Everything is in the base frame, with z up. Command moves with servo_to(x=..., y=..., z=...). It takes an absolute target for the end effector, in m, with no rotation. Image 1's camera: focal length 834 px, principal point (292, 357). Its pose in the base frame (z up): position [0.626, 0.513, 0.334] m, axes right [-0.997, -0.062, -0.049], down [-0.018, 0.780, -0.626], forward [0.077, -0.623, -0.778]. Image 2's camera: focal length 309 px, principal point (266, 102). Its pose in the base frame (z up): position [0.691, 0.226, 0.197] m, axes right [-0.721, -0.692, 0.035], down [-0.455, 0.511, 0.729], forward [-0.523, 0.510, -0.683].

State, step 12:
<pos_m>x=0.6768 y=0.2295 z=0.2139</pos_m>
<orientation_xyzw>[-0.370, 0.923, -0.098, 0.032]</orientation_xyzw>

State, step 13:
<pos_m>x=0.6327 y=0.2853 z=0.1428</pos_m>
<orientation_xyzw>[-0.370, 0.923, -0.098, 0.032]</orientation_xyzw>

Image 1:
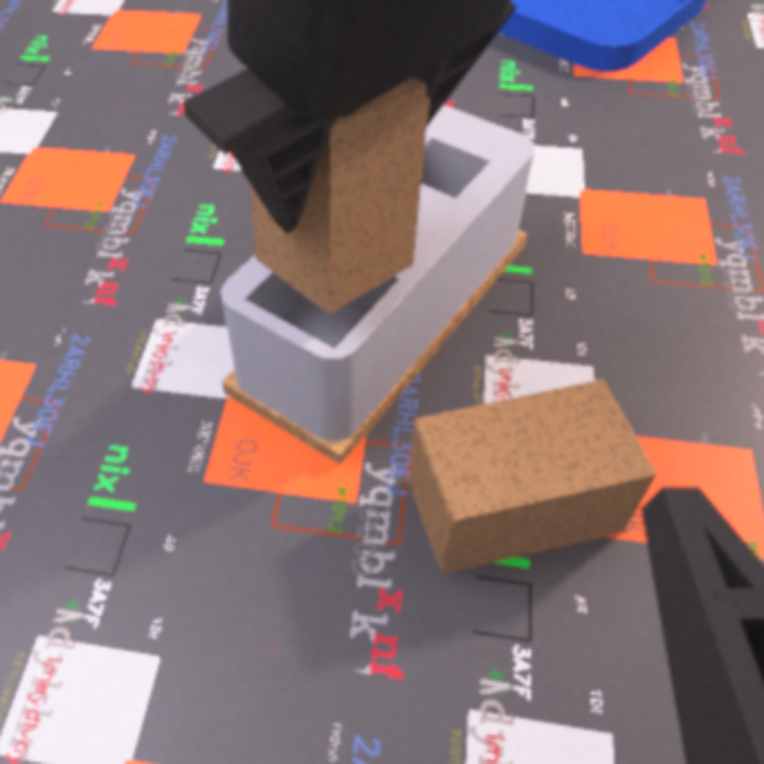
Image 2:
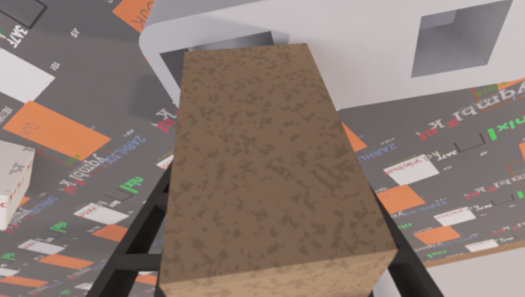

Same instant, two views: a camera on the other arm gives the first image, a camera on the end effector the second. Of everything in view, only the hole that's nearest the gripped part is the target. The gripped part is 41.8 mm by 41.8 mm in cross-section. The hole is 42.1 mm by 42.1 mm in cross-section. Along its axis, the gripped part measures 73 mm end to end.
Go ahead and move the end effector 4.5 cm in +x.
servo_to(x=0.6777, y=0.2853, z=0.1428)

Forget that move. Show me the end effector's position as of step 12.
x=0.6768 y=0.2295 z=0.2139

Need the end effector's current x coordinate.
0.6327

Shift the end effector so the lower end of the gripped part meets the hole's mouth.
servo_to(x=0.6371, y=0.2918, z=0.1361)
